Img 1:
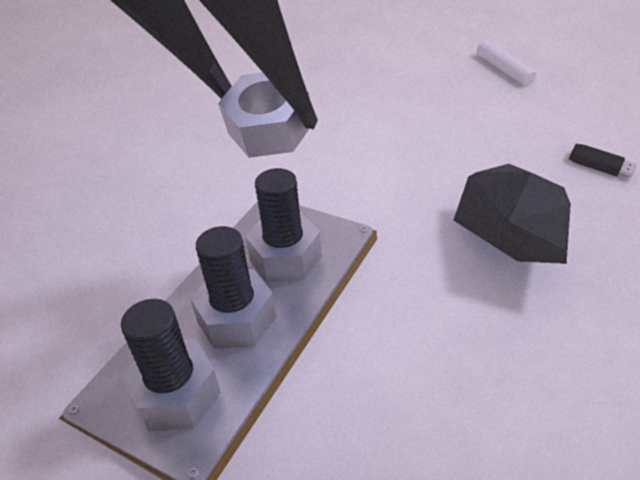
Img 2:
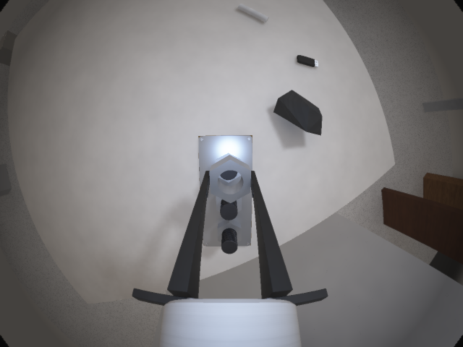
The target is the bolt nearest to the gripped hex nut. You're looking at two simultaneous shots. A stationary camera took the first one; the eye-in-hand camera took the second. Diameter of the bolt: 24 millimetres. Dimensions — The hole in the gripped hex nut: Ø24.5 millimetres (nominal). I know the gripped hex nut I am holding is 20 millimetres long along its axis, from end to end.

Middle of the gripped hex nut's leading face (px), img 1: [271, 128]
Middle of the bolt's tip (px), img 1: [275, 179]
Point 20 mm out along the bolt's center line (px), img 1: [271, 149]
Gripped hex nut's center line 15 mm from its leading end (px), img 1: [265, 105]
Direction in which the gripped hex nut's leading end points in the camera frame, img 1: [0.13, 0.59, 0.79]
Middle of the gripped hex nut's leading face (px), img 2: [229, 175]
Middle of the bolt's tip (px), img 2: [228, 171]
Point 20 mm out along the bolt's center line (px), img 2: [228, 173]
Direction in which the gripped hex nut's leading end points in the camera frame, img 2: [-0.04, -0.32, 0.95]
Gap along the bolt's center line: 33 mm
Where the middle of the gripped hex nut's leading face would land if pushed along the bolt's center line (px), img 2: [229, 171]
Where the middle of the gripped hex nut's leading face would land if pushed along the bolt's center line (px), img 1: [277, 180]

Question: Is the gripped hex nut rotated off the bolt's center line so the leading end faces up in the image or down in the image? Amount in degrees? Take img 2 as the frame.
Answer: 11° up

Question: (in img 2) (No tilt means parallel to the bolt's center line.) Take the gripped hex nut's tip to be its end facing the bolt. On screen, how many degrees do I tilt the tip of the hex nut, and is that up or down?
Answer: 11°, down
